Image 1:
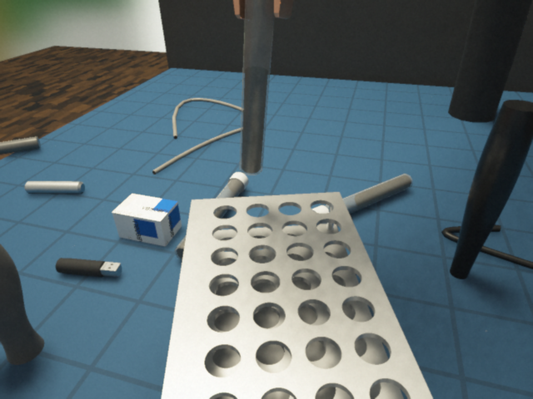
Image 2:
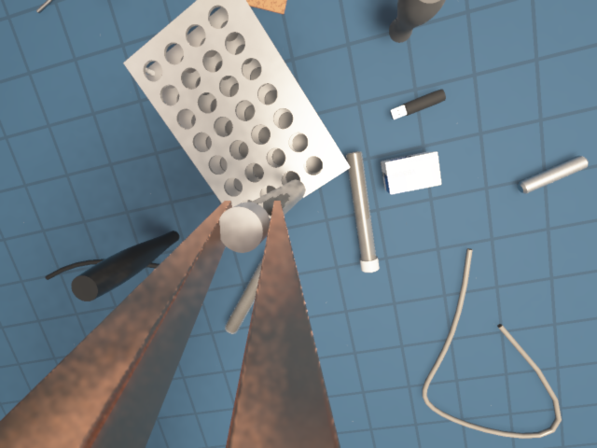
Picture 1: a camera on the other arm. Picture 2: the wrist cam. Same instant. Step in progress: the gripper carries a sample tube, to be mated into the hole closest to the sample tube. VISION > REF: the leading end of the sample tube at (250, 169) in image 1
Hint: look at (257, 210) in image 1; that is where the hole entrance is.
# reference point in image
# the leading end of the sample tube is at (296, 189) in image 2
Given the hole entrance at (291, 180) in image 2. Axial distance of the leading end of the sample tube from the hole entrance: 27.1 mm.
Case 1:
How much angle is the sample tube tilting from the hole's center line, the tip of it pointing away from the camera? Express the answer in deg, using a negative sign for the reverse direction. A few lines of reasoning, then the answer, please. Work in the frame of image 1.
Tip at (250, 169)
50 mm back along its center line: (255, 93)
If it were straight, that would be at (247, 92)
The difference has a component of 1.3 px closer to the camera
At about 0.57 px/mm, that's 1.3 / 0.57 = 2.3 mm
Its rear end leans asin(2.3 / 50) = 3° that way, so its tip points farther from the camera
So: 3

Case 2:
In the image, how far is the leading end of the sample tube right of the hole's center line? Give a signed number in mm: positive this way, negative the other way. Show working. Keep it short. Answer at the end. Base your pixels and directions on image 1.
Tip at (250, 169), hole at (257, 210)
Gap along the axis ≈ 27.1 mm
Pushed straight in, it lands at (252, 204)
Its miss has a component of 5.3 px left
Scale that way ≈ 1.49 px/mm
Offset = 5.3 / 1.49 = 3.6 mm
So: -3.6

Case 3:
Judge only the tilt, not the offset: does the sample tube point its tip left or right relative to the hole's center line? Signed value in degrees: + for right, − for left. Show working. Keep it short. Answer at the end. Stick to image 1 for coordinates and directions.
Tip at (250, 169)
50 mm back along its center line: (255, 93)
If it were straight, that would be at (247, 92)
The difference has a component of 7.3 px right
At about 1.78 px/mm, that's 7.3 / 1.78 = 4.1 mm
Its rear end leans asin(4.1 / 50) = 5° that way, so its tip points left
So: -5

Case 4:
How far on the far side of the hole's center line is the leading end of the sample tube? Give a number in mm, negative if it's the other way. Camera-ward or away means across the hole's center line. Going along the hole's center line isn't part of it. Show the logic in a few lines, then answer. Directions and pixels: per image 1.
Tip at (250, 169), hole at (257, 210)
Gap along the axis ≈ 27.1 mm
Pushed straight in, it lands at (252, 204)
Its miss has a component of 5.7 px farther from the camera
Scale that way ≈ 0.85 px/mm
Offset = 5.7 / 0.85 = 6.7 mm
So: 6.7
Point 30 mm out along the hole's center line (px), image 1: (256, 170)
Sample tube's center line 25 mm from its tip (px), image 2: (288, 194)
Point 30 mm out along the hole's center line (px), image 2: (286, 184)
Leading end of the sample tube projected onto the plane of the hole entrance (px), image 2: (299, 185)

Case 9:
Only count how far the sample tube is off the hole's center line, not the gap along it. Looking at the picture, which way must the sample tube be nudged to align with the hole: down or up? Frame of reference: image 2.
Up

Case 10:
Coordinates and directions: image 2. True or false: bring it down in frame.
False
